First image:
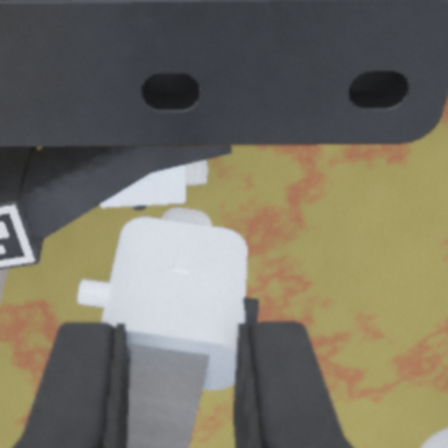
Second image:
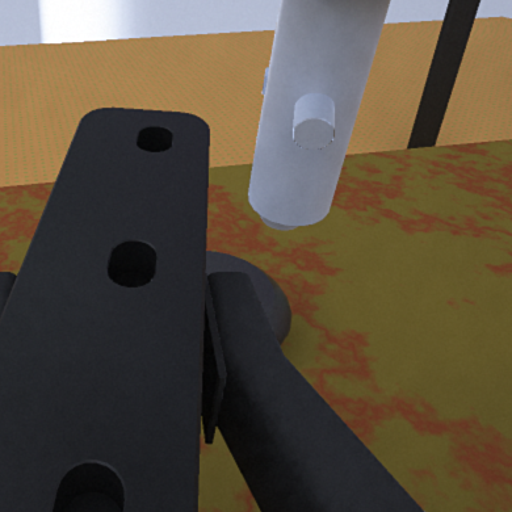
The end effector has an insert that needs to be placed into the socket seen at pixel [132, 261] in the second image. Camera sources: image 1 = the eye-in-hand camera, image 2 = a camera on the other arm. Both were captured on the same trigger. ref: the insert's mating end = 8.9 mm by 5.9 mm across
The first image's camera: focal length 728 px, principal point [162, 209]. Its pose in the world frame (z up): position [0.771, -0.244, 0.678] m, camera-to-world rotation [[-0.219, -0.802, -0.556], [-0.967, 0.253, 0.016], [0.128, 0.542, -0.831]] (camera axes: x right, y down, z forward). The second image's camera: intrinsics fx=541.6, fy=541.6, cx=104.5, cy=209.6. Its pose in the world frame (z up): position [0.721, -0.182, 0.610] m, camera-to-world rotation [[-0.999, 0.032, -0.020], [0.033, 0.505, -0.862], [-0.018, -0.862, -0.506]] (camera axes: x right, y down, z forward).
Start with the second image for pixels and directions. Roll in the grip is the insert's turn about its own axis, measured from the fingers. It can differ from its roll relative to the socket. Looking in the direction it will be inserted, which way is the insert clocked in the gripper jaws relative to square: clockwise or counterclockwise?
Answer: Clockwise
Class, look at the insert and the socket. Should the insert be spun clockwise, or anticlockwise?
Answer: anticlockwise
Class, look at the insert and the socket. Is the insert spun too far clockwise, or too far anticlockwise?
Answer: clockwise
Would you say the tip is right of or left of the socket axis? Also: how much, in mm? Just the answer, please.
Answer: right, 20.1 mm
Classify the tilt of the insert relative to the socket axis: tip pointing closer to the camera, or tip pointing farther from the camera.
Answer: farther
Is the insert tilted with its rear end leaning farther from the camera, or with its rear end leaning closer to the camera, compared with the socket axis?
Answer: closer
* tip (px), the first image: [186, 222]
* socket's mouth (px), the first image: [170, 92]
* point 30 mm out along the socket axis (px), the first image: [169, 186]
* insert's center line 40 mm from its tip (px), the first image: [164, 389]
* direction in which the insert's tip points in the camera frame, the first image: [0.10, -0.54, 0.83]
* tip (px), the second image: [281, 208]
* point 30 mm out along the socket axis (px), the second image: [137, 79]
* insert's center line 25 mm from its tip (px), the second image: [319, 38]
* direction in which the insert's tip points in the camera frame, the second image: [0.06, 0.73, 0.68]
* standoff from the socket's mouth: 10.8 mm
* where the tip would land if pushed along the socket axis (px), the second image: [267, 264]
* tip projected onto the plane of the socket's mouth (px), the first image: [185, 189]
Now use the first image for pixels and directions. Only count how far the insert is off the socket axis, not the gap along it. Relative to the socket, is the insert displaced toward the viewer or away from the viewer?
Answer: Away from the viewer
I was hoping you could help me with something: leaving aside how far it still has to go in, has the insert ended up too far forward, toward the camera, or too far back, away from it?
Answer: back
